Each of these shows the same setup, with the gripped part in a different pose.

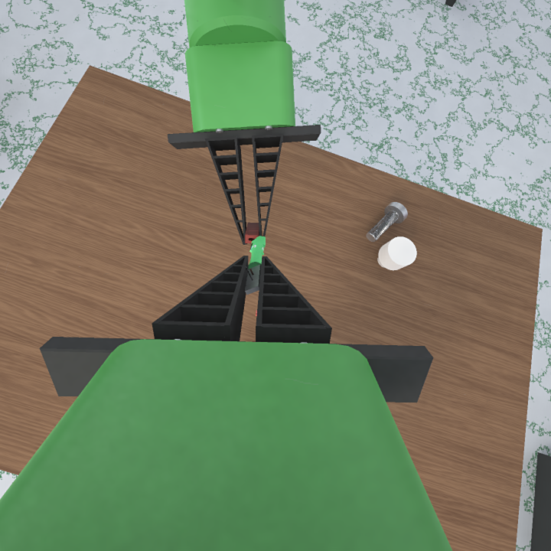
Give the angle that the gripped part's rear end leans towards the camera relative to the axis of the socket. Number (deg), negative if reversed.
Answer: +7
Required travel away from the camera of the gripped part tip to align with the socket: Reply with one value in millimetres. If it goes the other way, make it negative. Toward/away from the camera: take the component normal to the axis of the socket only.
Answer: +3.0
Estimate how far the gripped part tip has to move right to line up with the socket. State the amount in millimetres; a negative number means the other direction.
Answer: -5.0
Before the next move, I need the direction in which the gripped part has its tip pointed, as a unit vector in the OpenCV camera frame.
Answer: [-0.02, -0.43, 0.90]

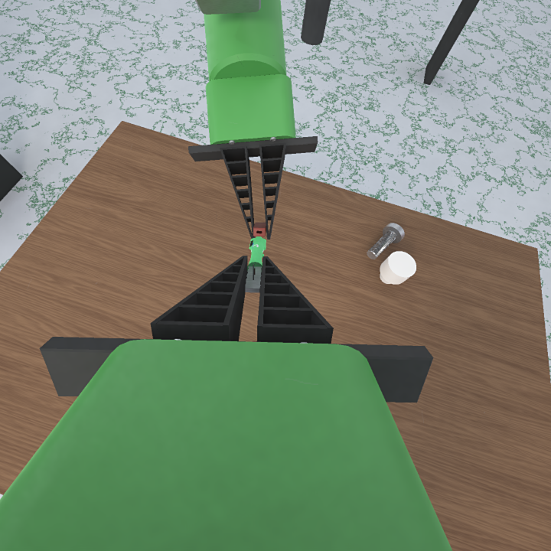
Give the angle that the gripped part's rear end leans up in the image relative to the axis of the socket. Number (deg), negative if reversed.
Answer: -4
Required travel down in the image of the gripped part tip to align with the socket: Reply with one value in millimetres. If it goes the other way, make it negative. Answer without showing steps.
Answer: +1.8
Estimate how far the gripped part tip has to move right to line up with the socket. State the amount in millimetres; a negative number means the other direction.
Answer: -1.3
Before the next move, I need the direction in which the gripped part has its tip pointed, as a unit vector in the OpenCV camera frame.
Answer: [-0.02, -0.43, 0.90]

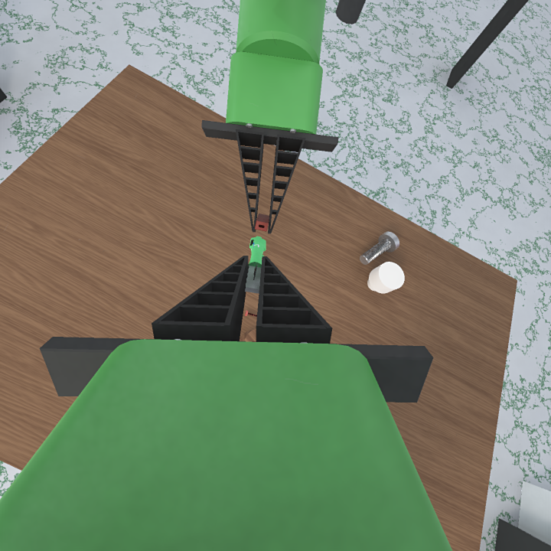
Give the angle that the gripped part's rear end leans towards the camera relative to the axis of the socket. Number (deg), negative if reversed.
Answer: +1
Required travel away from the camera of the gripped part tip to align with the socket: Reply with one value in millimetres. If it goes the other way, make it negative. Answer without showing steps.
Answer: -2.5
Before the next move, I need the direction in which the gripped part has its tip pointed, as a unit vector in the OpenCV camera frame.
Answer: [-0.02, -0.43, 0.90]

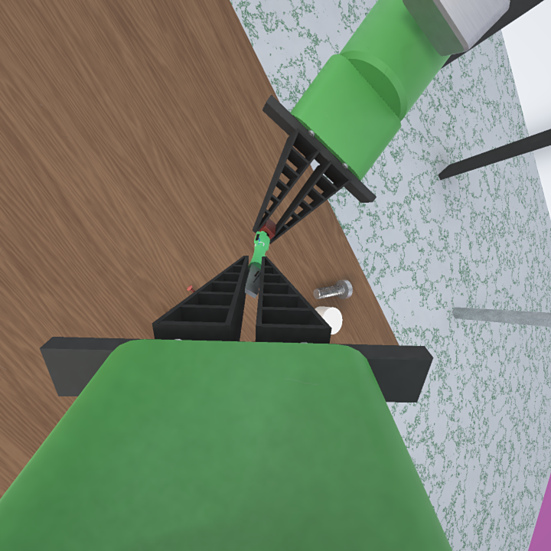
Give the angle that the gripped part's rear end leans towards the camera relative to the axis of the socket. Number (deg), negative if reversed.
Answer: 0
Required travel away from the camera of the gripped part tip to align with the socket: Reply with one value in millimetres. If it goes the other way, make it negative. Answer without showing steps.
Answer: +1.4
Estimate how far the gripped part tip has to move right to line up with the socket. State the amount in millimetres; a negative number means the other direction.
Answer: +2.0
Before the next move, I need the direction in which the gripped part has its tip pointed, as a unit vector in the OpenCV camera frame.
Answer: [0.05, -0.48, 0.88]

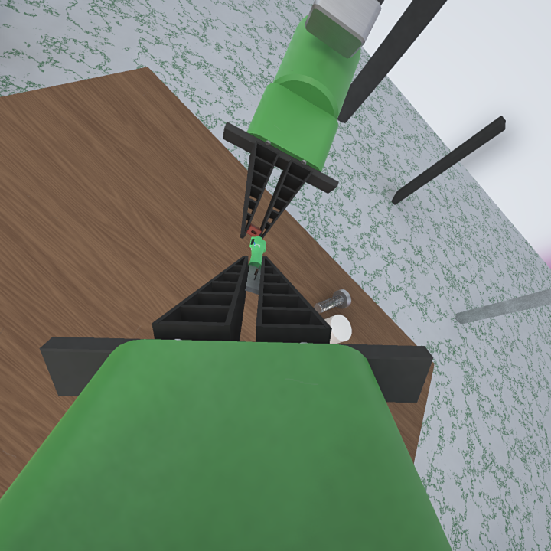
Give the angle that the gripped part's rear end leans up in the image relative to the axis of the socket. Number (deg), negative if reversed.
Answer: -10
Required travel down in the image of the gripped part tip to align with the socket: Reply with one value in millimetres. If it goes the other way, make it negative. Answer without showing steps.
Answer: -1.3
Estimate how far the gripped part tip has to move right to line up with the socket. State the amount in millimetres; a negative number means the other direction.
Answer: -3.1
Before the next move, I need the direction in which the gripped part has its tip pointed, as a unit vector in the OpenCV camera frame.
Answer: [-0.02, -0.43, 0.90]

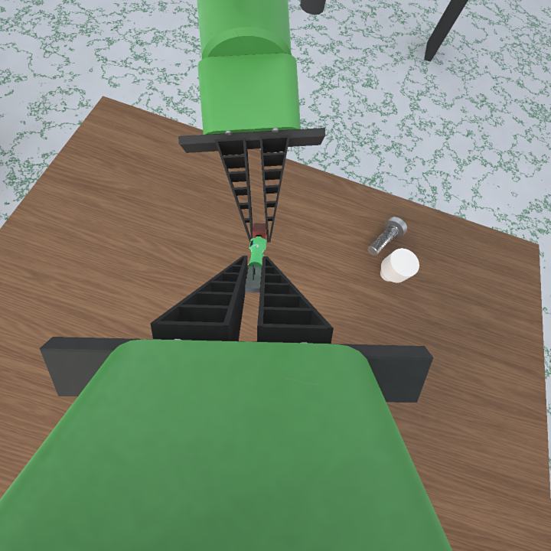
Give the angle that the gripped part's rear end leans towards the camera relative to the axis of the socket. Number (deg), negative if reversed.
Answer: 0
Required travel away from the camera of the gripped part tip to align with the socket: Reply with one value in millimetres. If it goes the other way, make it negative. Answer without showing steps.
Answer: 0.0
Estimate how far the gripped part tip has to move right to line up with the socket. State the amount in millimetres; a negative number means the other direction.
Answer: 0.0
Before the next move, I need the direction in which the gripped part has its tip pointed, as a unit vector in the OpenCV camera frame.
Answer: [-0.02, -0.43, 0.90]

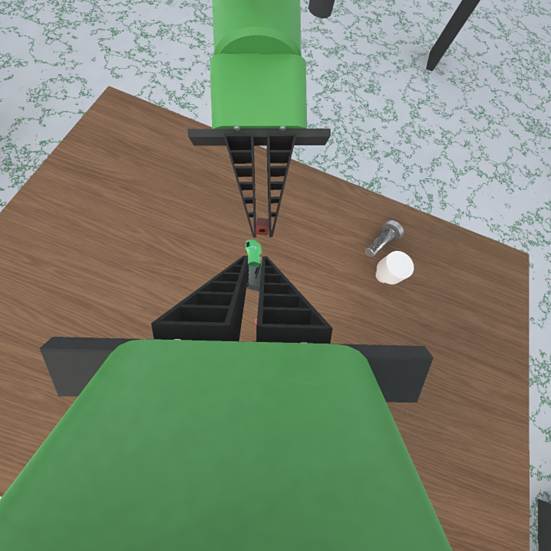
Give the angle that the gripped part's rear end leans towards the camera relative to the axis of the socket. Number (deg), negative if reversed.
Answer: +3
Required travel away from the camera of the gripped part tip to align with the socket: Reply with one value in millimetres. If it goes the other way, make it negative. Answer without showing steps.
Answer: -5.7
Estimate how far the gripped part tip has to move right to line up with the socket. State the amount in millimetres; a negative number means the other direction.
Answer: +5.5
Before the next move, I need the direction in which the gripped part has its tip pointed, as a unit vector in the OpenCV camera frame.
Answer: [-0.08, -0.38, 0.92]

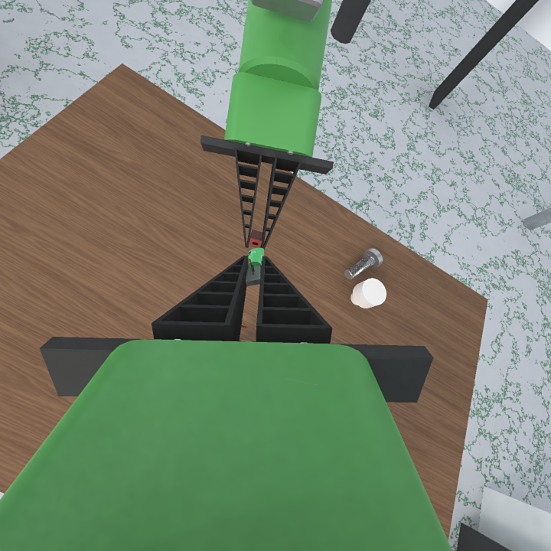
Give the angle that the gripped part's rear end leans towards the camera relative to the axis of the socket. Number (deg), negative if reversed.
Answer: +9
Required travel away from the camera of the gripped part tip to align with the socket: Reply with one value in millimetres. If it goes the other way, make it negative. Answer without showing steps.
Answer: +2.4
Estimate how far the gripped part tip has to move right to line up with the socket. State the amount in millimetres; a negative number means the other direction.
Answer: -1.6
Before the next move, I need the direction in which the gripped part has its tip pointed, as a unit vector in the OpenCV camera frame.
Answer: [-0.05, -0.28, 0.96]
